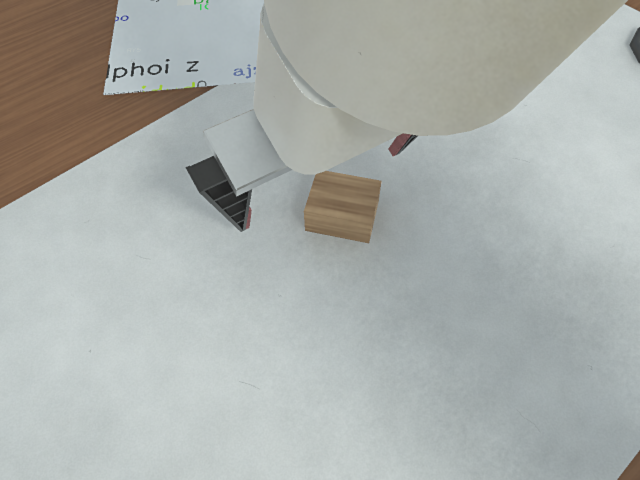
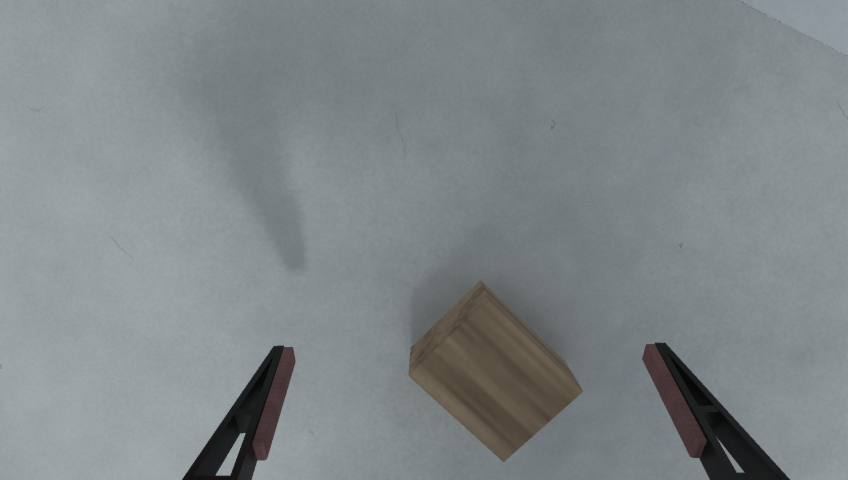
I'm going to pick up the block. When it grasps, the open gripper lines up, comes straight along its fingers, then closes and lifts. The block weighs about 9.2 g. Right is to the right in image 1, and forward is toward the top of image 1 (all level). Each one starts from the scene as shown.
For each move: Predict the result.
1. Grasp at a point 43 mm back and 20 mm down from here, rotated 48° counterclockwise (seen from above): A finger hits the block on the way in.
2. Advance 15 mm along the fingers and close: It slips out as the fingers close.
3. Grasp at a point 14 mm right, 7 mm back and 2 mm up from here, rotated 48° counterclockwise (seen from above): The fingers miss it, and close on air.
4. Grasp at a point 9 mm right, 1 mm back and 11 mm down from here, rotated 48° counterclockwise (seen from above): It's held firmly, and lifts cleanly.
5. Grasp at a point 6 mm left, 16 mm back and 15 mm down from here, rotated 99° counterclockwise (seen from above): It slips out as the fingers close.
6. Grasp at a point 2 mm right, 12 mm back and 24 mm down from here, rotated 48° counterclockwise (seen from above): A finger hits the table on the way in.
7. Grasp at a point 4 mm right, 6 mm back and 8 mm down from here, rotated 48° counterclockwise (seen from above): It's held firmly, and lifts cleanly.
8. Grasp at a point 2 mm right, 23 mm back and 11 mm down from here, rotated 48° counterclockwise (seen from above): It's held firmly, and lifts cleanly.
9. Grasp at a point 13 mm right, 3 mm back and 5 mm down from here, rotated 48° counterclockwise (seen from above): It's held firmly, and lifts cleanly.
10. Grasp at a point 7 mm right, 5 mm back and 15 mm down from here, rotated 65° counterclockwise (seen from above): It's held firmly, and lifts cleanly.
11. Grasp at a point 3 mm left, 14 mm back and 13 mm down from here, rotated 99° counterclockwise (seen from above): It slips out as the fingers close.
